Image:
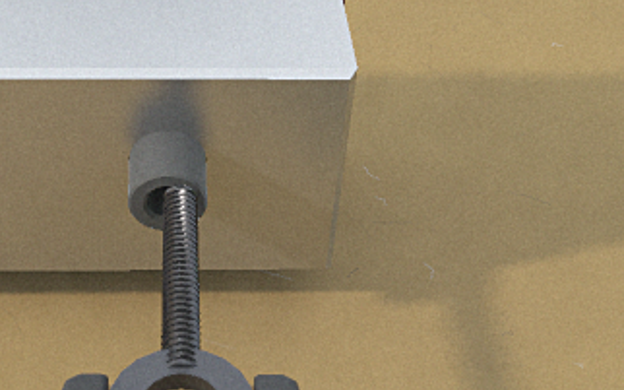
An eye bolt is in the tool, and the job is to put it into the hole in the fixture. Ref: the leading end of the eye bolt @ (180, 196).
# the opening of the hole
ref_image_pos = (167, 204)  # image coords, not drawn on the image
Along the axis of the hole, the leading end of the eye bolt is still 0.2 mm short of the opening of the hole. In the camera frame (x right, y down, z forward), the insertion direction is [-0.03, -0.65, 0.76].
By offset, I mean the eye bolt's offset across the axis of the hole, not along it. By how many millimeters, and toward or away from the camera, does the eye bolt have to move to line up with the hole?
1.7 mm away from the camera.
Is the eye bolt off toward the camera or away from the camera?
toward the camera
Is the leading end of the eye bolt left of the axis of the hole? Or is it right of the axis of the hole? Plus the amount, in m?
right, 0.0019 m
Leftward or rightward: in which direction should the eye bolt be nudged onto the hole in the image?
Leftward
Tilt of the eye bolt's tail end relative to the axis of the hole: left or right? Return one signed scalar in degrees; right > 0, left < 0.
0
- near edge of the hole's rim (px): (167, 189)
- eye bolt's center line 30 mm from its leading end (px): (180, 362)
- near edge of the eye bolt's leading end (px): (180, 183)
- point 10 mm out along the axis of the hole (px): (167, 254)
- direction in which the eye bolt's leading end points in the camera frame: [-0.02, -0.64, 0.76]
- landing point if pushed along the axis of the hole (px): (180, 195)
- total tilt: 0°
